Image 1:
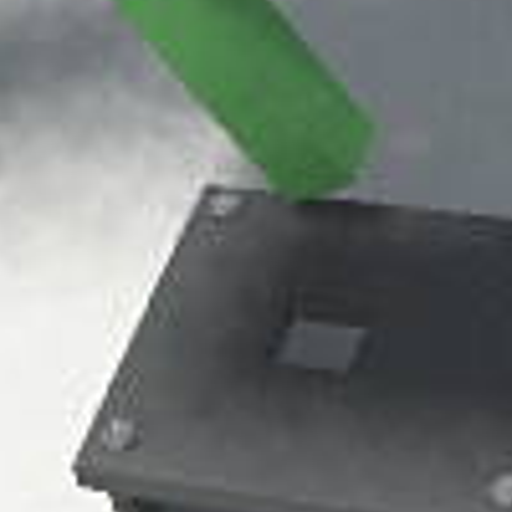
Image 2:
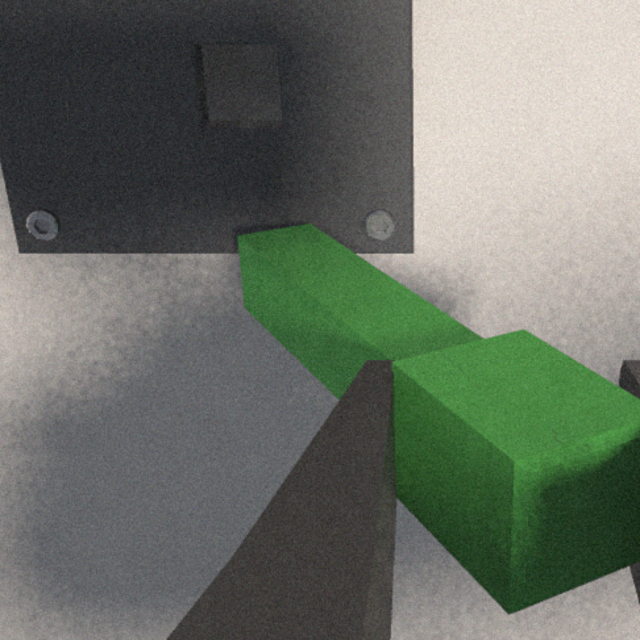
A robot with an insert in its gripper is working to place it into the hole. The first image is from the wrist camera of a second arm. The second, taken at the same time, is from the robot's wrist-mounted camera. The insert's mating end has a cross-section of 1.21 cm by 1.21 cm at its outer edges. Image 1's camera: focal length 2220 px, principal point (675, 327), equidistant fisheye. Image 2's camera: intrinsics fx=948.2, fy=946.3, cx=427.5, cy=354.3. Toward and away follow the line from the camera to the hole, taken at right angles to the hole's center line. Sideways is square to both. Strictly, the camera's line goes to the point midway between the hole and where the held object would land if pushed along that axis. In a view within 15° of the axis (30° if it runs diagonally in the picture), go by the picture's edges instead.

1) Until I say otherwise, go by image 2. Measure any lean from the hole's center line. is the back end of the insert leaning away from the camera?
no

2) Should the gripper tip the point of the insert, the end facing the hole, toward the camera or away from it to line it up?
Toward the camera

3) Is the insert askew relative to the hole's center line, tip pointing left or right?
left

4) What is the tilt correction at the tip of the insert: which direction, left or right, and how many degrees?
Right, 24°

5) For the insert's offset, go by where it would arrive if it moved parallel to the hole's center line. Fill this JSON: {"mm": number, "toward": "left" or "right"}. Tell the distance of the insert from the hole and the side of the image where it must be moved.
{"mm": 18.2, "toward": "left"}

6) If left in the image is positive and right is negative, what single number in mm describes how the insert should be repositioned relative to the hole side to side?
+18.2 mm

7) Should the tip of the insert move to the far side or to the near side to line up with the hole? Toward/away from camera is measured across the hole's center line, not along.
near side

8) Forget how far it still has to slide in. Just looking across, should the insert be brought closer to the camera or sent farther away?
closer
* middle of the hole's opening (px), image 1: (317, 331)
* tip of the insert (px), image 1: (334, 168)
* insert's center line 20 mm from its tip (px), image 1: (254, 74)
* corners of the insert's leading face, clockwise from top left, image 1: (318, 154), (371, 135), (352, 183), (298, 202)
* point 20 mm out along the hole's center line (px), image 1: (298, 229)
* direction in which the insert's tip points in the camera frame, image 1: [0.51, 0.64, 0.58]
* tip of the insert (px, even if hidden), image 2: (275, 264)
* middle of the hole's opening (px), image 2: (238, 87)
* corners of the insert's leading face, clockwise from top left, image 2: (241, 238), (303, 228), (307, 288), (247, 300)
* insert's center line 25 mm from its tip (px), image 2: (340, 317)
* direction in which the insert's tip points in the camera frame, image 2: [-0.49, -0.37, 0.79]
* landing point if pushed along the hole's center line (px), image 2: (280, 250)
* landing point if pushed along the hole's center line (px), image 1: (339, 200)

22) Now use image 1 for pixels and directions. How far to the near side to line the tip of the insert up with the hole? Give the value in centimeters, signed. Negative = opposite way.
2.63

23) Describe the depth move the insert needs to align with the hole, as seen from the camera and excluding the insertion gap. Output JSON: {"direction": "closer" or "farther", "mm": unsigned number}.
{"direction": "closer", "mm": 26.3}
